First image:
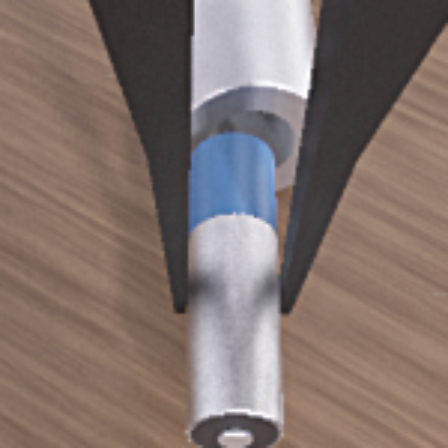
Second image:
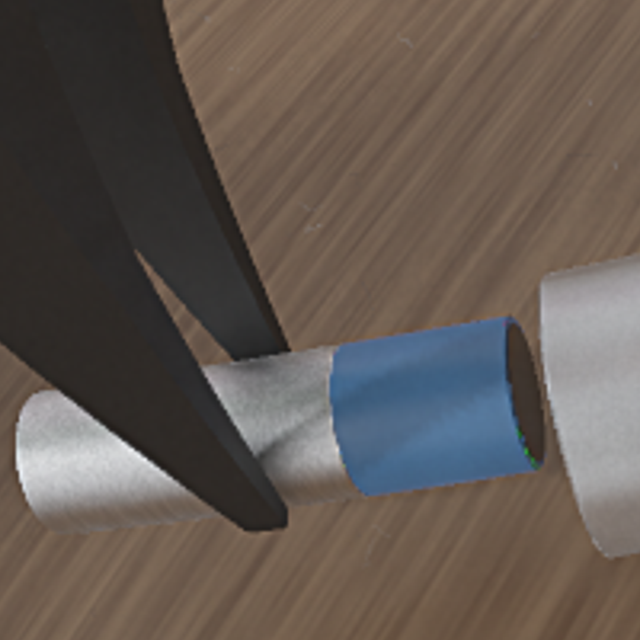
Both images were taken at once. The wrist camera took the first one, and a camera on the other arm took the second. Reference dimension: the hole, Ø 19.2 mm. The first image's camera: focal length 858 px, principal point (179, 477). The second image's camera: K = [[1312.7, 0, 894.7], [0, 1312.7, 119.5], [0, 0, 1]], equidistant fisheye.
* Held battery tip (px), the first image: (231, 163)
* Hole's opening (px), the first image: (250, 145)
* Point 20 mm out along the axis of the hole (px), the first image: (256, 218)
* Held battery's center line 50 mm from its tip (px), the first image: (234, 365)
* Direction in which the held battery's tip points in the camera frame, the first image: [0.01, -0.92, 0.39]
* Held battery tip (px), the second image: (527, 392)
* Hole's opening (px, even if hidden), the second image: (575, 416)
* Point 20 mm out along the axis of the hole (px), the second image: (410, 449)
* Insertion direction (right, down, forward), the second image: [0.97, -0.21, 0.14]
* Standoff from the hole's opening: 5 mm
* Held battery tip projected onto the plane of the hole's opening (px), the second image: (571, 383)
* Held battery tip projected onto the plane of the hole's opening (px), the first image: (230, 144)
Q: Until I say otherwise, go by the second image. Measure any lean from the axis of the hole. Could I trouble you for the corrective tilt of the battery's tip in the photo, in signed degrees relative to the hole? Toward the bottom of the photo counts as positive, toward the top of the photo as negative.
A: -2.0°
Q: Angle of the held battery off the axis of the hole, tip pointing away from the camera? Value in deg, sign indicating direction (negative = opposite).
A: -1.3
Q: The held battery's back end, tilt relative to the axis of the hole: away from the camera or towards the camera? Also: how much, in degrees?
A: Away, 1.3 degrees
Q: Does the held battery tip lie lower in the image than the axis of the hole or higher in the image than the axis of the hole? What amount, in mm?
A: Higher, 4 mm
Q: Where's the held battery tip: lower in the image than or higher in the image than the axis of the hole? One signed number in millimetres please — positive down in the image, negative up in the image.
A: -4
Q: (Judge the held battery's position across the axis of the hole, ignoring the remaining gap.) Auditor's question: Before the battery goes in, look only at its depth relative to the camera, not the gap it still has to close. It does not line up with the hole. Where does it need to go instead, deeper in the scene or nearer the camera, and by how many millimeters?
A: Nearer the camera, 2 mm
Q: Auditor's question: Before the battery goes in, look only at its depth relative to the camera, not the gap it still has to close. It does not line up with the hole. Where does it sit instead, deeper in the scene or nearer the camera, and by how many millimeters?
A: Deeper in the scene, 2 mm
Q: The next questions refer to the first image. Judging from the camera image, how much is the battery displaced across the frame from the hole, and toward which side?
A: 4 mm toward the left
